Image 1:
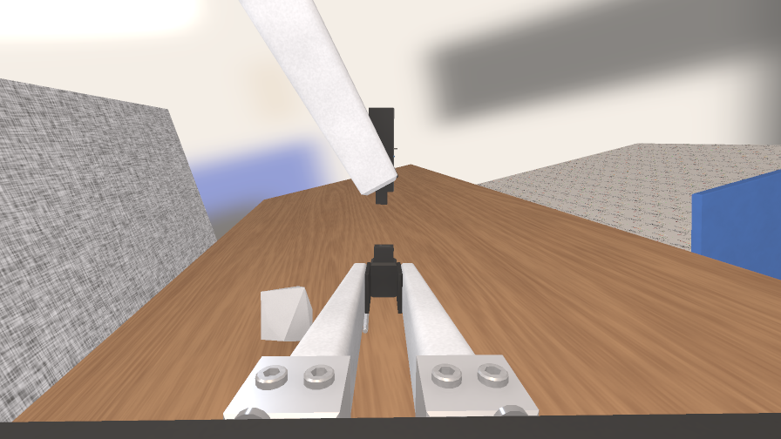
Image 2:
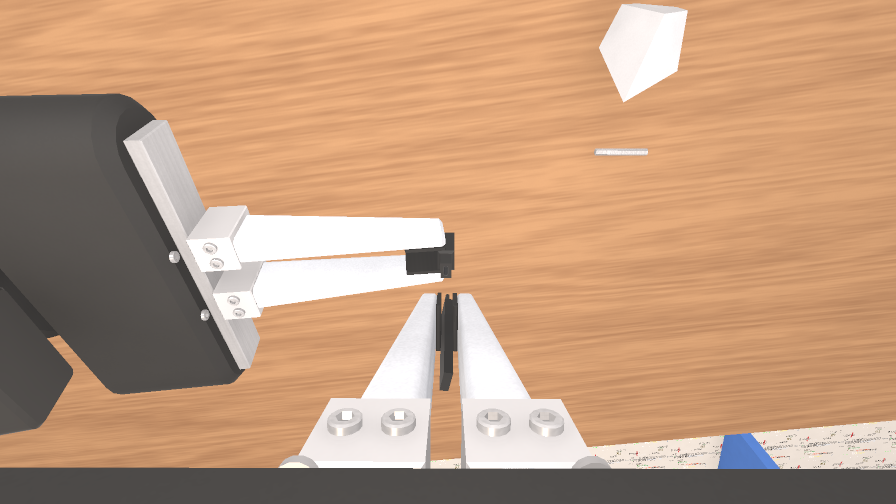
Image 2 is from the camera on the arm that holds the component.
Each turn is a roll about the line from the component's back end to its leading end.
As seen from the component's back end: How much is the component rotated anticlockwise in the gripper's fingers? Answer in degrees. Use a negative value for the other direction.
-9
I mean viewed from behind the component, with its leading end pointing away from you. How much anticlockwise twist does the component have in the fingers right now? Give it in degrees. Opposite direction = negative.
-9
